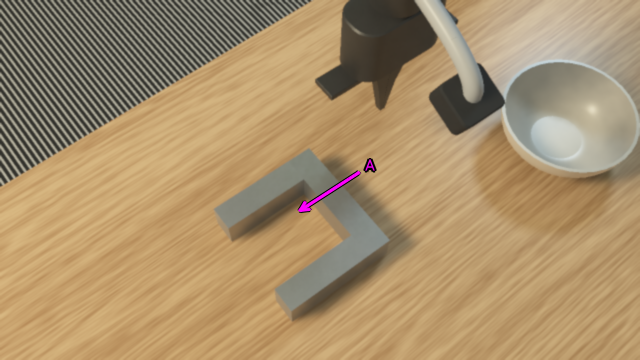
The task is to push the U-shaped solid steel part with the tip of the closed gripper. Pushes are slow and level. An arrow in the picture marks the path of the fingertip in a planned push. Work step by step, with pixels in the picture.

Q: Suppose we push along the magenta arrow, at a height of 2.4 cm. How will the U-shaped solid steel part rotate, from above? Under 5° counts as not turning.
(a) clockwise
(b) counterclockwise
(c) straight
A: Center of mass: [310, 225]
Path: [358, 172] to [300, 210]
Looking along the push, its line passes 1.4 cm right of the center of mass.
Pushing on the right turns it counterclockwise.
Answer: b
